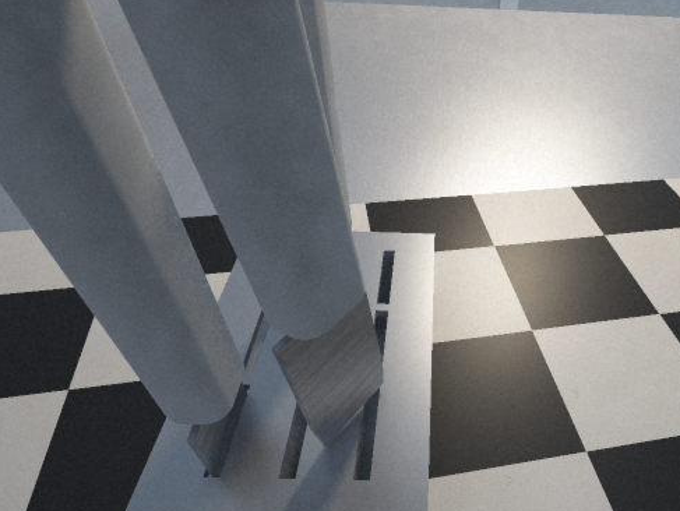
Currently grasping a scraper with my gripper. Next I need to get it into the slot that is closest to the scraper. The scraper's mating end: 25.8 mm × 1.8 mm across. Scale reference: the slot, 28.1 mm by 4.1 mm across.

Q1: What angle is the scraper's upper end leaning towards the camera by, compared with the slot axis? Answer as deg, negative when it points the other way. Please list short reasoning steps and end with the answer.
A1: If it were straight, the scraper would be seen about 35° from end-on
It's seen about 37° from end-on
Its upper end leans 37 - 35 = 2° further from the camera, so its tip points nearer to the camera
Answer: -2
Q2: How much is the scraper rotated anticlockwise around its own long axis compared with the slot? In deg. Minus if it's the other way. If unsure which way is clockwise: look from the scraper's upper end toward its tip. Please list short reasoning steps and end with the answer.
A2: Across its tip, its midline runs from (324, 445) to (382, 382)
Matched to the slot, that would run from (349, 451) to (359, 377)
So it's rolled about 33° clockwise
Answer: -33
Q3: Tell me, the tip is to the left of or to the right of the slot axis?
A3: left
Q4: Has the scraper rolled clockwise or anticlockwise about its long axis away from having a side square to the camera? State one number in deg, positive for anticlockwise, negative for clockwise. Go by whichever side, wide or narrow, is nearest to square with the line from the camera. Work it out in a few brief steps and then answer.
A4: Across its tip, its midline runs from (324, 445) to (382, 382)
Square to the camera, that would run from (310, 427) to (397, 397)
So it's rolled about 35° anticlockwise
Answer: 35
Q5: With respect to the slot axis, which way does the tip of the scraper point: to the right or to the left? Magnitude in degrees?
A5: right, 5°
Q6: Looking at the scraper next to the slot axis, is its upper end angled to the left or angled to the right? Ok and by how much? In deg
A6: left, 5°
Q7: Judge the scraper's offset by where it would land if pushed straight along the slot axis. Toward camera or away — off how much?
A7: 5.5 mm away from the camera.
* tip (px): (354, 412)
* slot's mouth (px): (367, 430)
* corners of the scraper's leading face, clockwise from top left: (380, 381), (383, 382), (326, 446), (323, 444)
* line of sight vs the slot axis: 33°
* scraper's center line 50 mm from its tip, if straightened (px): (326, 258)
